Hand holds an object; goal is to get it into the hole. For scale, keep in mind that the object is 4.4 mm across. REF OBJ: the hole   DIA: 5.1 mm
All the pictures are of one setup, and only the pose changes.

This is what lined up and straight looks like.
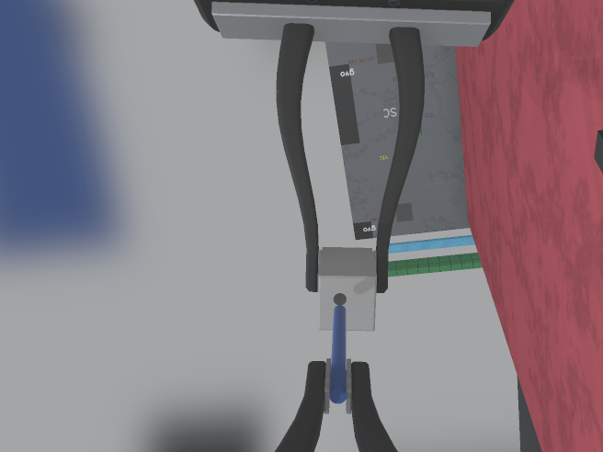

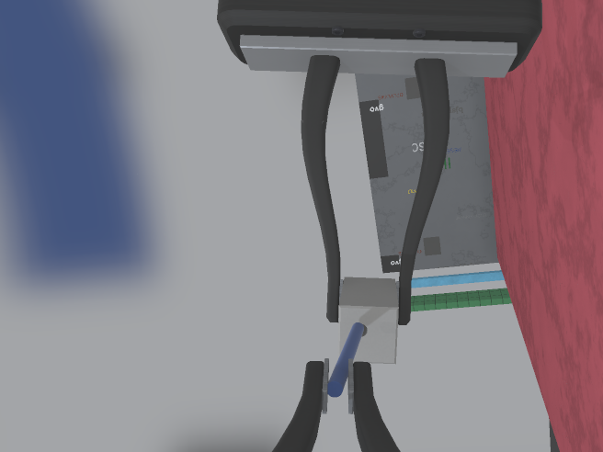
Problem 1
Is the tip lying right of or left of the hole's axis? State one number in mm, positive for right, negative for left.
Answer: -1.0
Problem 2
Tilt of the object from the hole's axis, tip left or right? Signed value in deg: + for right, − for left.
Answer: 5
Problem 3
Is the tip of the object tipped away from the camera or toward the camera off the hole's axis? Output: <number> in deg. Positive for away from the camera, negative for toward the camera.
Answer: 5
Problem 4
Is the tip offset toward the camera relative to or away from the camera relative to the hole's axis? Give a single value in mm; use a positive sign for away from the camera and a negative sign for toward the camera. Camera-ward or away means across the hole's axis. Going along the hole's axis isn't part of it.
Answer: -2.3
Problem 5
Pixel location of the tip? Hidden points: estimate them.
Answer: (358, 328)
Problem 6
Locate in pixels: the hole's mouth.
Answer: (360, 330)
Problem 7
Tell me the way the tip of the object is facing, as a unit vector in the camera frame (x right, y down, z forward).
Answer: [0.10, -0.14, 0.98]

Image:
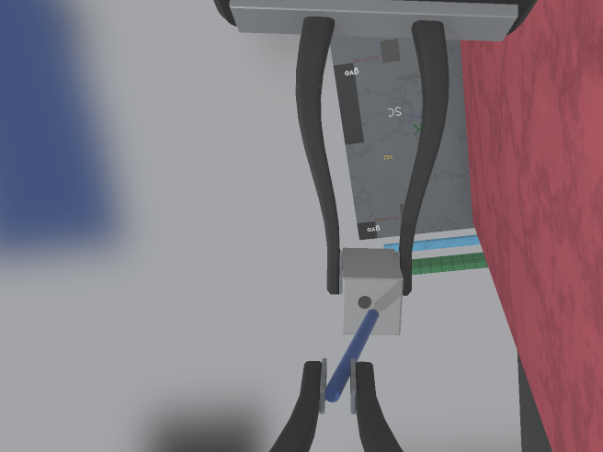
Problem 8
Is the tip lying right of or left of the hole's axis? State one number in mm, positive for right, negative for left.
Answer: 2.4
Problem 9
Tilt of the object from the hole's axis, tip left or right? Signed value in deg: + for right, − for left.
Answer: 13
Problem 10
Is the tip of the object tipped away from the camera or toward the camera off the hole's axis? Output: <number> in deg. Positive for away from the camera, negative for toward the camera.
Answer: 3
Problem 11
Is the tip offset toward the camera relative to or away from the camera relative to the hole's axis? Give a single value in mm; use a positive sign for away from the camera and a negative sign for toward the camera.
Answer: 3.3
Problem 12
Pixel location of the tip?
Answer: (372, 314)
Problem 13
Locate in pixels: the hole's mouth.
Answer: (364, 302)
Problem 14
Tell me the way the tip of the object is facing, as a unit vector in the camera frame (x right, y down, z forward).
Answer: [0.21, -0.26, 0.94]

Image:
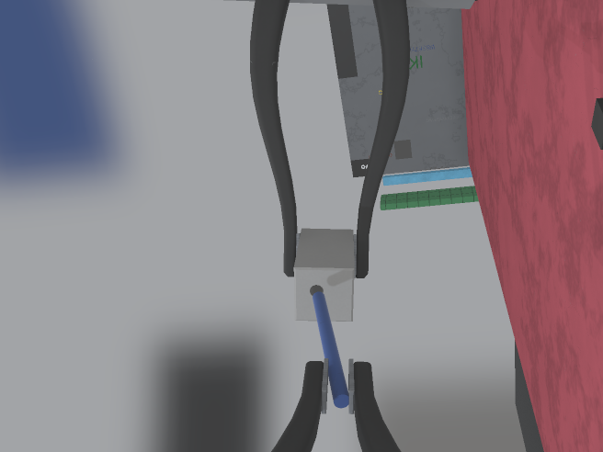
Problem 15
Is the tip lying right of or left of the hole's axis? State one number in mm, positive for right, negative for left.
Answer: 0.9
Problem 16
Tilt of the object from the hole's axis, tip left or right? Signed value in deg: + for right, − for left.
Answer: -9
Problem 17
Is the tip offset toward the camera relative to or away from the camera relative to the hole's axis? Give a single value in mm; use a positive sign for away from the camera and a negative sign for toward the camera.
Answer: -1.5
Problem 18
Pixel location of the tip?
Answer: (318, 297)
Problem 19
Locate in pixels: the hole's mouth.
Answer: (316, 291)
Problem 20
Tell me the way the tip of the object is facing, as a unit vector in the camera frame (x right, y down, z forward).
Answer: [-0.17, -0.40, 0.90]

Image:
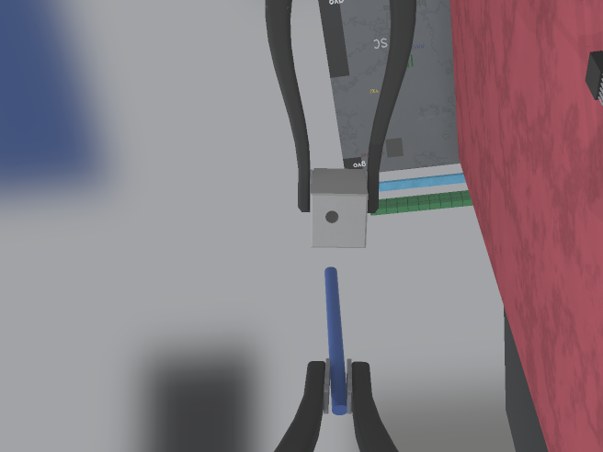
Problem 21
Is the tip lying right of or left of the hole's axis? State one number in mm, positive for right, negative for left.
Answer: -0.3
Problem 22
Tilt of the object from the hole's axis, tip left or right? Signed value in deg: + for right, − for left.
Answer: -3
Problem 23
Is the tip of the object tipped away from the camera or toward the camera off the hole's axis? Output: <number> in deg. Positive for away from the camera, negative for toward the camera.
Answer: -15
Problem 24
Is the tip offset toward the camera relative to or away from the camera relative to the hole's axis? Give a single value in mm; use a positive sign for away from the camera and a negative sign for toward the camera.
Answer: 9.9
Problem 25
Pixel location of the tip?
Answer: (330, 271)
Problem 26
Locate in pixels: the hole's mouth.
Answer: (332, 216)
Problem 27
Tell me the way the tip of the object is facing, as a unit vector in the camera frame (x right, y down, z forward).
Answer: [-0.08, -0.61, 0.79]

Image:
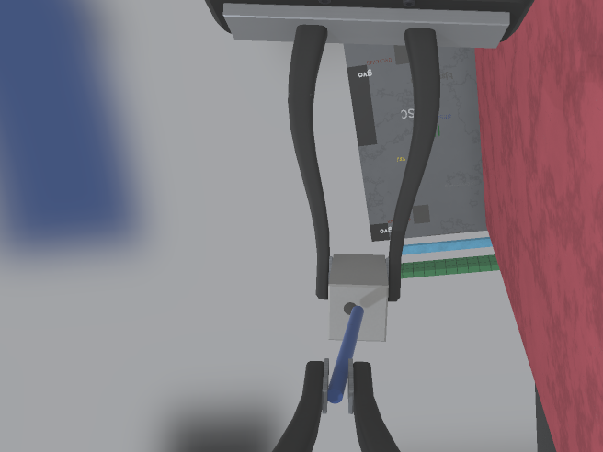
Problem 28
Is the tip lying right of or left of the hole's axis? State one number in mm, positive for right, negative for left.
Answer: 2.7
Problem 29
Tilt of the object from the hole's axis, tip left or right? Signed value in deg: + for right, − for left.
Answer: 6
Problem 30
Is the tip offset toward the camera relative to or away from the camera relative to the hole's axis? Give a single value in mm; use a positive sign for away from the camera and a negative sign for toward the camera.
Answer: -1.0
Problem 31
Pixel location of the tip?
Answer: (357, 311)
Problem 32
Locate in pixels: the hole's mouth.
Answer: (350, 308)
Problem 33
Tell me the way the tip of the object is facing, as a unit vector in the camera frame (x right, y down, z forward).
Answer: [0.10, -0.28, 0.95]

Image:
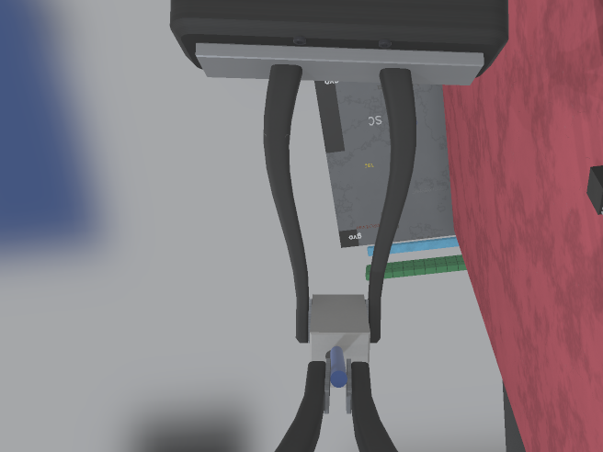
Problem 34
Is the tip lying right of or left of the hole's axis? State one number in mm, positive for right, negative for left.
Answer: 1.6
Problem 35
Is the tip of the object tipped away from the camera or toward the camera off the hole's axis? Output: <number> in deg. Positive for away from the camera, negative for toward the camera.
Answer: 20
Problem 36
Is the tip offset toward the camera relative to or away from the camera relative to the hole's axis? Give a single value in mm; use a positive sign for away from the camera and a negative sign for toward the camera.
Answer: -2.3
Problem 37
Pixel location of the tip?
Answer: (336, 352)
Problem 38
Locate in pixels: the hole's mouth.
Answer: (332, 356)
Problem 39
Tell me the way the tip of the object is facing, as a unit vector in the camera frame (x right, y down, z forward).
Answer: [-0.05, 0.06, 1.00]

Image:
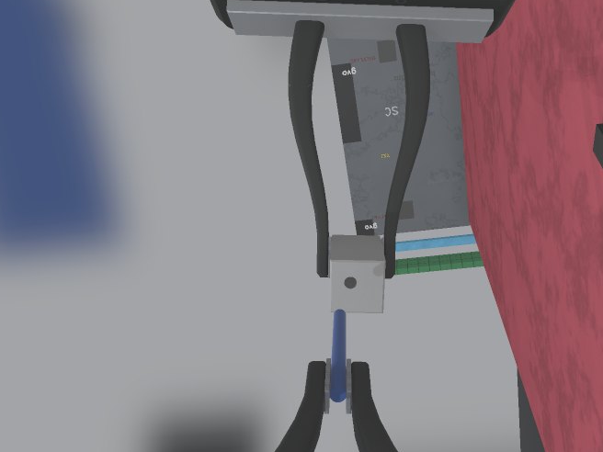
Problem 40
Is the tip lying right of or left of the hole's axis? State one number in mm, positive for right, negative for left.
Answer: -4.1
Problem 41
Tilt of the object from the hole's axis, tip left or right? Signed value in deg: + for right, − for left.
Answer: 0
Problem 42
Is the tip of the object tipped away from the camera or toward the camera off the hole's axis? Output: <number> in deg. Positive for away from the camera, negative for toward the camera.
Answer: 2
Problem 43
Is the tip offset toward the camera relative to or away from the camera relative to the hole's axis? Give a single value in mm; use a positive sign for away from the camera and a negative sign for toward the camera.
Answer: 3.9
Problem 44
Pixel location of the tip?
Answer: (339, 314)
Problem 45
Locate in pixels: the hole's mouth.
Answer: (350, 282)
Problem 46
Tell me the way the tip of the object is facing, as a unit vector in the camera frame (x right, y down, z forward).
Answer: [-0.03, -0.25, 0.97]
